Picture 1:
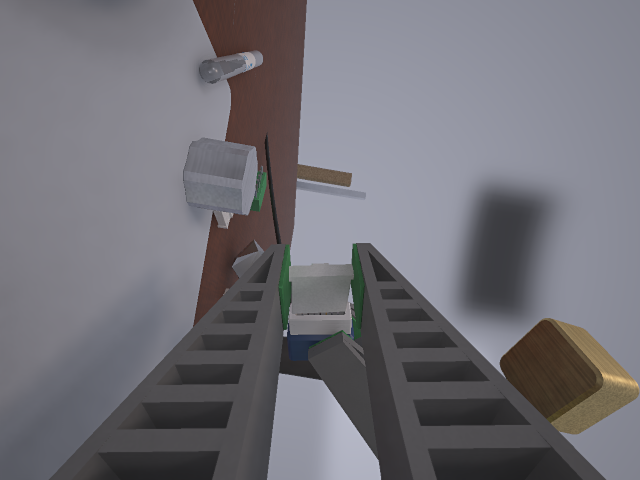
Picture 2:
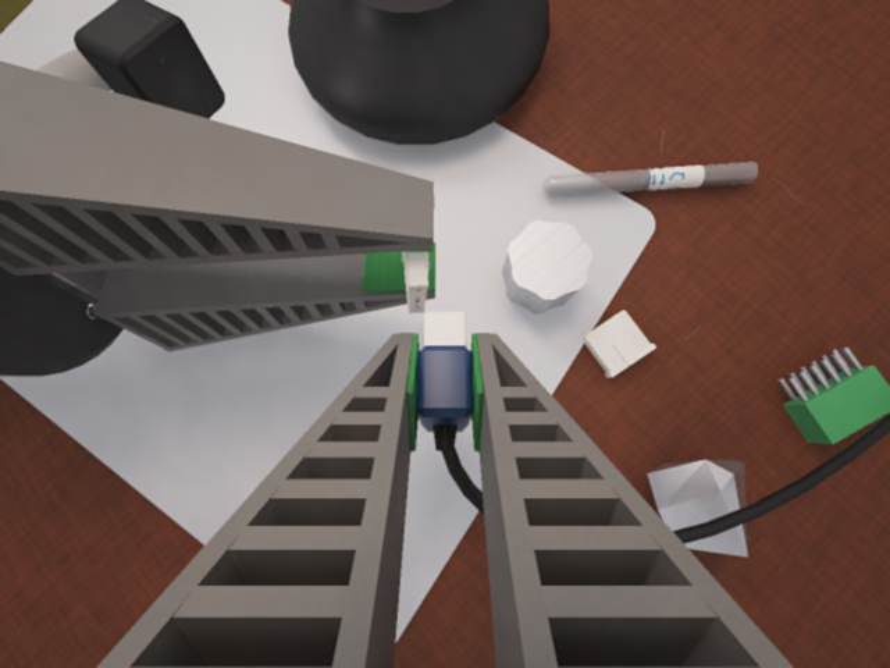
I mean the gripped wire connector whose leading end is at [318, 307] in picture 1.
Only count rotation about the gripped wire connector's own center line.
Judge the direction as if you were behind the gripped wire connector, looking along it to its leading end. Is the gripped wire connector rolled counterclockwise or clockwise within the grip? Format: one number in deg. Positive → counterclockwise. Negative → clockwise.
5.3

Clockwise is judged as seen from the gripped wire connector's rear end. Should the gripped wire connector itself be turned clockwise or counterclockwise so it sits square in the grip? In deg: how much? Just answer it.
Clockwise, 5.3°

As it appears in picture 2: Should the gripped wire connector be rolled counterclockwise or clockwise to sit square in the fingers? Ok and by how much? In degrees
Counterclockwise, 5.3°

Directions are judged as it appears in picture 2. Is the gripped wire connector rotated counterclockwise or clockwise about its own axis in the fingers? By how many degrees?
Clockwise, 5.3°
